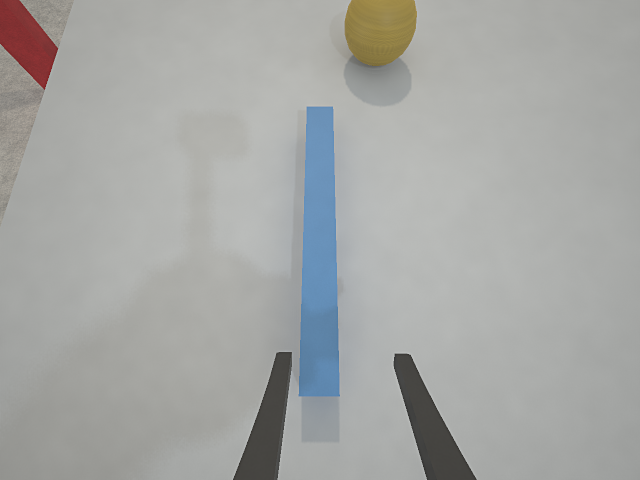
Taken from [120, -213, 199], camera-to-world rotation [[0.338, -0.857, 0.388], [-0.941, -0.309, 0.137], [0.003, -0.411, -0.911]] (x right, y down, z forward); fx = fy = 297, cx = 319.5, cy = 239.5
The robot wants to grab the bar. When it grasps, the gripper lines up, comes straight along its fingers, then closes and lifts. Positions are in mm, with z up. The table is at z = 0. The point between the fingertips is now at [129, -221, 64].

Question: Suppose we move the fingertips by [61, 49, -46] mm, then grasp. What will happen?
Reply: A finger hits the bar on the way in.

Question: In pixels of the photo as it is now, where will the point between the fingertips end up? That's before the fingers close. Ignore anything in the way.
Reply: [295, 242]

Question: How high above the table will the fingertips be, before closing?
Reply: 18 mm

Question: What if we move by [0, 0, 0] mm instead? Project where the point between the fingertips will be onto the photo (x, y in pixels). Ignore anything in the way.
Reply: [343, 358]

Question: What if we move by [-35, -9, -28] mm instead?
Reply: [332, 446]

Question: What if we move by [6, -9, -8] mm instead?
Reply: [364, 352]

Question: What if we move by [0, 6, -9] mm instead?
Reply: [328, 354]

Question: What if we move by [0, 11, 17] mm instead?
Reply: [318, 345]

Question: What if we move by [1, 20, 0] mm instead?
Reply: [300, 338]

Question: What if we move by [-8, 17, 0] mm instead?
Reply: [297, 363]

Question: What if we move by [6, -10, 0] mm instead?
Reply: [371, 351]
